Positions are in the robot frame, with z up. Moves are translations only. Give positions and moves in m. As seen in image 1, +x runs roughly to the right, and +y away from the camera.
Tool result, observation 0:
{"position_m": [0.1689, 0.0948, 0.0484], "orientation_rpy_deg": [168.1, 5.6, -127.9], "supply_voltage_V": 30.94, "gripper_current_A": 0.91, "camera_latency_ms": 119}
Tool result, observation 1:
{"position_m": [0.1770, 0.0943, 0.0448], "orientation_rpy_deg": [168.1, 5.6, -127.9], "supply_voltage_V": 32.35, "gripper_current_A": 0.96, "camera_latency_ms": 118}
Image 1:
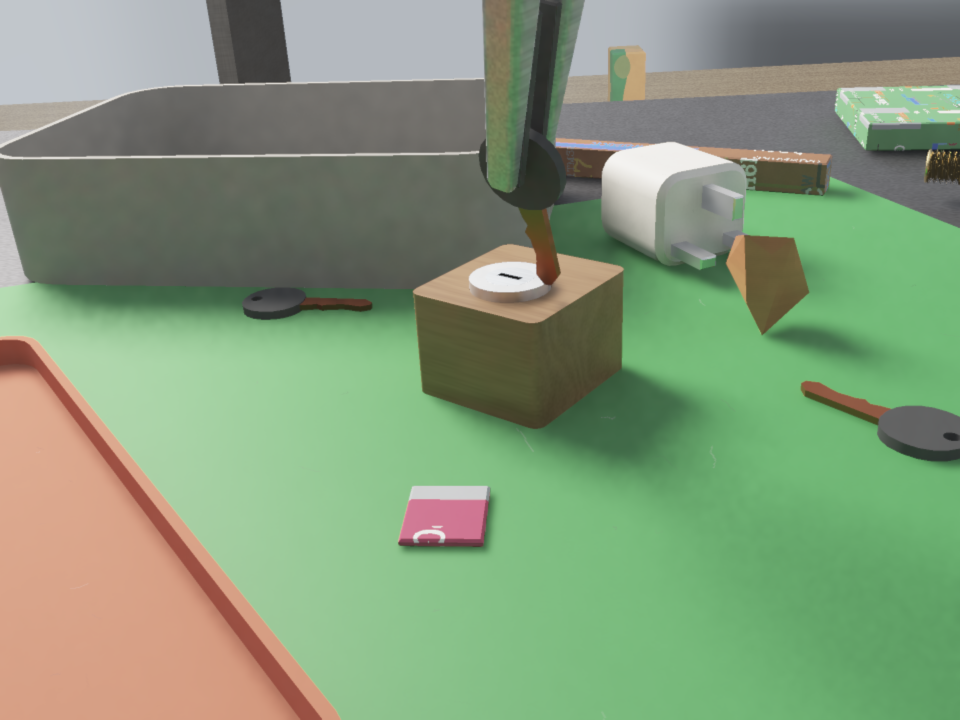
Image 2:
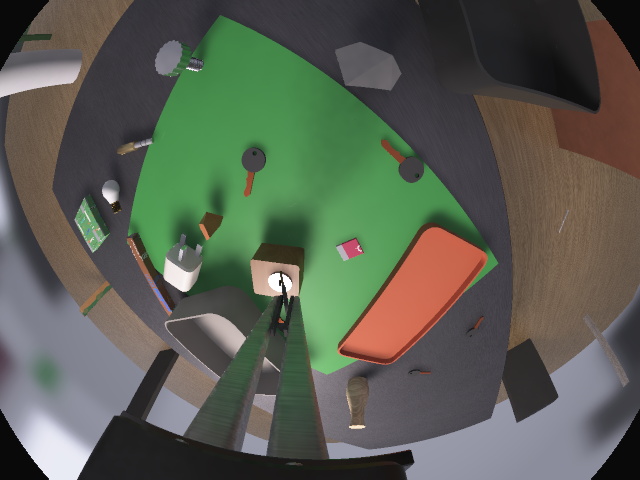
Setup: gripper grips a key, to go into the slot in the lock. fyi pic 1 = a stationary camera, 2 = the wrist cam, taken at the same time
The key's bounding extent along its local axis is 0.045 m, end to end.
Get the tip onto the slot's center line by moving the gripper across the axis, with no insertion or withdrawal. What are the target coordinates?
[0.1680, 0.1043, 0.0448]

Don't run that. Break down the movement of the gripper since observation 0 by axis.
[0.0081, -0.0005, -0.0036]
